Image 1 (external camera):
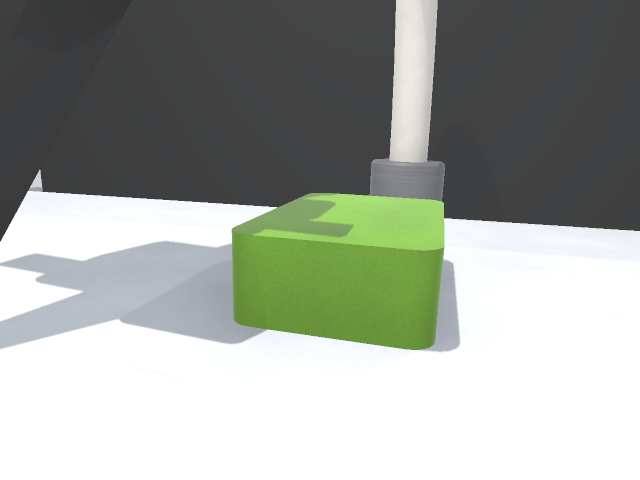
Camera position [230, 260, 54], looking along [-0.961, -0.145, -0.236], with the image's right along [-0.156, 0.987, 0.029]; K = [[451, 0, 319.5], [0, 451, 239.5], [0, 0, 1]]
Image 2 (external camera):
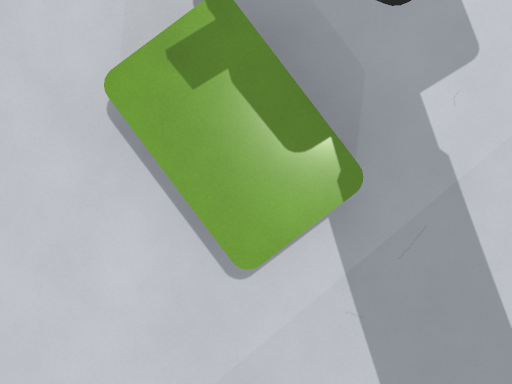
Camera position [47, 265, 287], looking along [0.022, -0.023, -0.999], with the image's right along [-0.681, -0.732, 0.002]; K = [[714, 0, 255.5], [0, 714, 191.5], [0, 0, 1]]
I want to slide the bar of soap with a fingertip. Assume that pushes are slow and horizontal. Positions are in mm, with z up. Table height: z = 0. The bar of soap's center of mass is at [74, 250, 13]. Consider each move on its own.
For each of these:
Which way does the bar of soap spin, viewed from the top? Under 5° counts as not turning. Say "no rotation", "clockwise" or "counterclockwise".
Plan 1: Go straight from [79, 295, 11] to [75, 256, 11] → no rotation
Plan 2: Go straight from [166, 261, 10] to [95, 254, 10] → no rotation
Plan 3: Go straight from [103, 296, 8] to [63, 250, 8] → counterclockwise
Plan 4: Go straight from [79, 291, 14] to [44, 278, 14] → counterclockwise
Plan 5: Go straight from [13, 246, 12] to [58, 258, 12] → clockwise
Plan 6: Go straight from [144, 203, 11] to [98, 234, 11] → no rotation
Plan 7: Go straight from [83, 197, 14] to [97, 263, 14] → counterclockwise
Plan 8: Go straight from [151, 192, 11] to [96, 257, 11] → counterclockwise
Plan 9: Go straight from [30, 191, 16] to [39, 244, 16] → clockwise
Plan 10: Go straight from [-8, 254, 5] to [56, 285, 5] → clockwise
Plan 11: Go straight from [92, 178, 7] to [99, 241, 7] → counterclockwise
